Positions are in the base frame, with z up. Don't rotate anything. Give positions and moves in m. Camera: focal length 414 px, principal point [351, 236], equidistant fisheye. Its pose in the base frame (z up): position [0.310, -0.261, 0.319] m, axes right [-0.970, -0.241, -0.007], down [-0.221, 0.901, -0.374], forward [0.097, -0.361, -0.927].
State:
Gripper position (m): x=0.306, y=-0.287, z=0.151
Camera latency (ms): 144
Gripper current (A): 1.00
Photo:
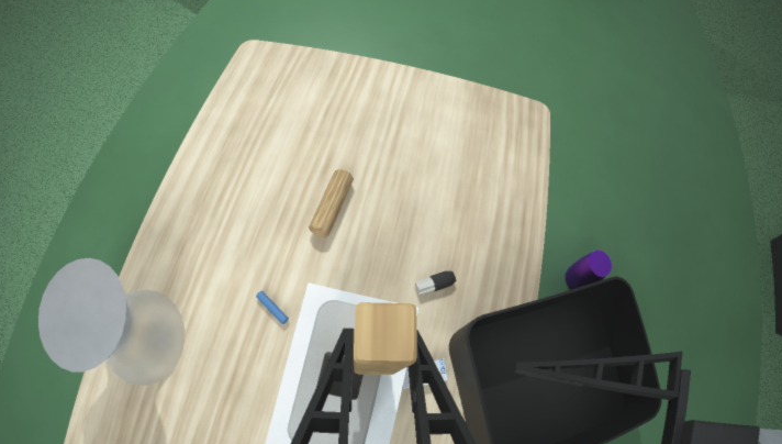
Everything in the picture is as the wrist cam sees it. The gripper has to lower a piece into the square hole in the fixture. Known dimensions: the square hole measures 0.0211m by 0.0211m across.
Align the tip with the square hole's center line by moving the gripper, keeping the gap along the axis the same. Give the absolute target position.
x=0.320, y=-0.272, z=0.151

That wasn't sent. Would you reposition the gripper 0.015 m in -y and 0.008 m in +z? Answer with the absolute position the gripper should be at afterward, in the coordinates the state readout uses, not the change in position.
x=0.306, y=-0.302, z=0.159
